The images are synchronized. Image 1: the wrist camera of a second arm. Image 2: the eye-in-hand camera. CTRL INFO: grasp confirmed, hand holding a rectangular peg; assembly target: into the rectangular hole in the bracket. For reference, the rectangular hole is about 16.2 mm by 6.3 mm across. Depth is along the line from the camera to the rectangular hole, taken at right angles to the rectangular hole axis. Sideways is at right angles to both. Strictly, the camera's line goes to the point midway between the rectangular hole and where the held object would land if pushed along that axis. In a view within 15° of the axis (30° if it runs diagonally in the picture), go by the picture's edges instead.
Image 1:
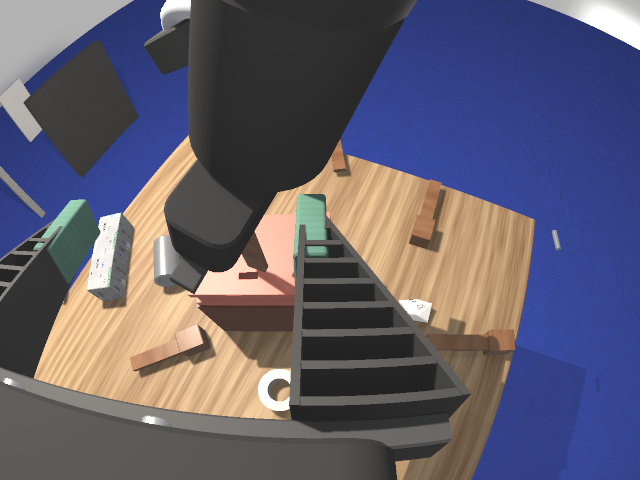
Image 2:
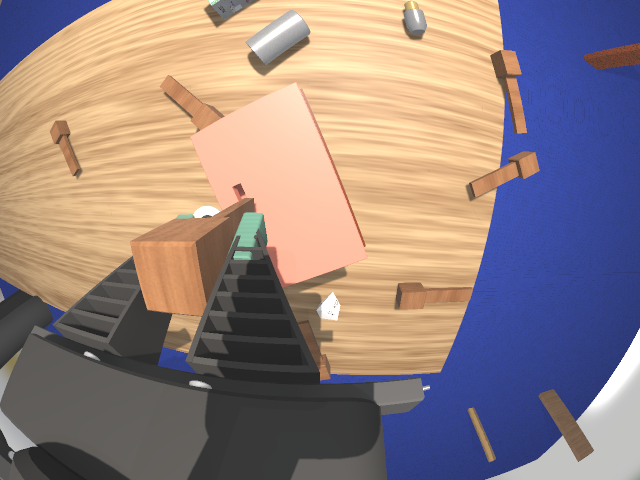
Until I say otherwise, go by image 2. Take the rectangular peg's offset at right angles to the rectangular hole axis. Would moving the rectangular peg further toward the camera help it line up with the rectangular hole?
No
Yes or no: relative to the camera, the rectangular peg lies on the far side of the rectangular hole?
No
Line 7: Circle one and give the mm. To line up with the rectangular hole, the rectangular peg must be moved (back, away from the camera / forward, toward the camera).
Back, away from the camera, 2.9 mm
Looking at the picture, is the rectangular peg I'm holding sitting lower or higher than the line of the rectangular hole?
lower
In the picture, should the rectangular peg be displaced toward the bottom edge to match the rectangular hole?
No
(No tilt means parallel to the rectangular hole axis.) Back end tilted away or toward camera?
toward
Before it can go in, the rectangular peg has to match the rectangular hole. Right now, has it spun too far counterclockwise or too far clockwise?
clockwise
